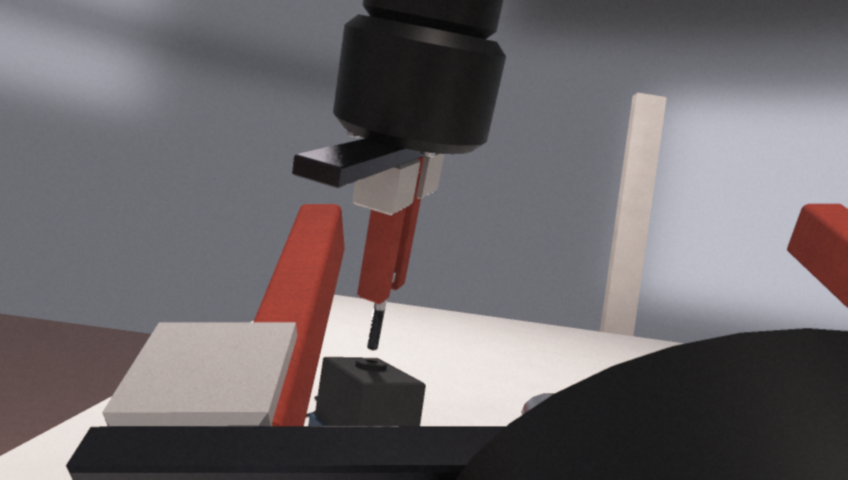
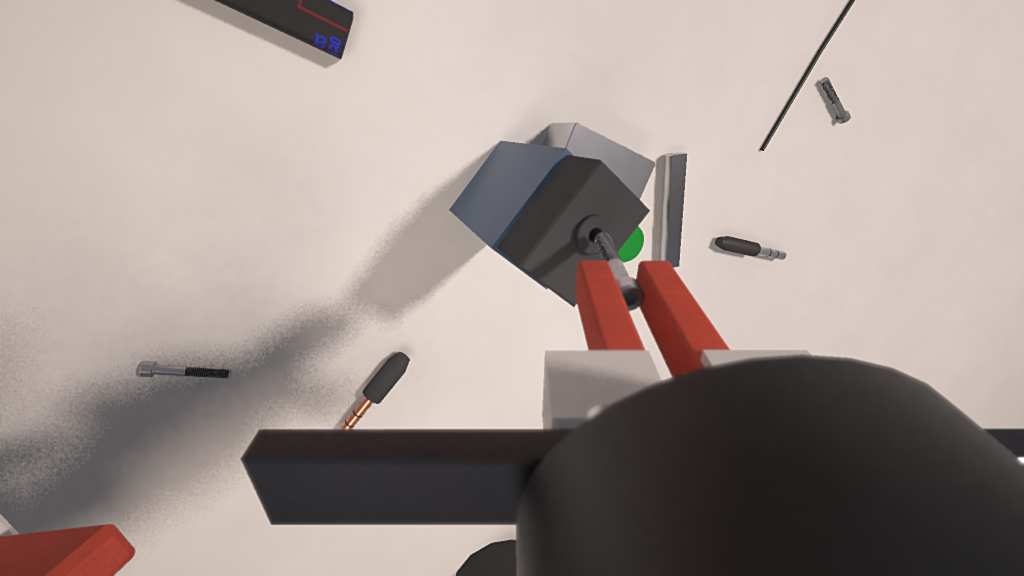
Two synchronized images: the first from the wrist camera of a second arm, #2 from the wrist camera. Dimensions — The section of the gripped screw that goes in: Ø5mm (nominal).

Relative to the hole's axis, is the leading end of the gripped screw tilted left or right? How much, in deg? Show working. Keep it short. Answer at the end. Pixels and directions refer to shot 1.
Leading end at [372, 347]
10 mm back along its center line: [376, 326]
If it were straight, that would be at [375, 324]
The difference has a component of 0.7 px right
At about 2.42 px/mm, that's 0.7 / 2.42 = 0.3 mm
Its rear end leans asin(0.3 / 10) = 2° that way, so its leading end points left
So: left, 2°
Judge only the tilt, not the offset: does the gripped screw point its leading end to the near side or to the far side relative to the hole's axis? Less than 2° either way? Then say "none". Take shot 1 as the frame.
far side
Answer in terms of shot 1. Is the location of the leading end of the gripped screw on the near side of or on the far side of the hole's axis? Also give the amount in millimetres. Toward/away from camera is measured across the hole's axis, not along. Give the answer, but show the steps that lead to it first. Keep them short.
Shot 1: leading end at [372, 347], hole at [371, 361]
Shot 2: leading end at [602, 239], hole at [595, 235]
Let g be the gap along the axis, d the offset away from shot 1's camera, and s the offset to the right in shot 1
s ≈ -0.6 mm
In shot 1 it looks 5.5 mm out along the axis: 0.98 g + 0.2 d = 5.5
In shot 2 it looks 0.1 mm across the axis (down is positive): -0.75 d + 0.66 s = 0.1
Solving: g = 5.7 mm, d = -0.7 mm
So: near side, 0.7 mm
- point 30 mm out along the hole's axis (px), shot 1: [382, 290]
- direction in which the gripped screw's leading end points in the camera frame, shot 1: [-0.18, 0.92, 0.34]
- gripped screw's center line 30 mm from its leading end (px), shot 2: [623, 285]
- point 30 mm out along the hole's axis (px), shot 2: [650, 260]
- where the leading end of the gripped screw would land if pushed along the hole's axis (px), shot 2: [593, 234]
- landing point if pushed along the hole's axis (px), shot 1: [370, 361]
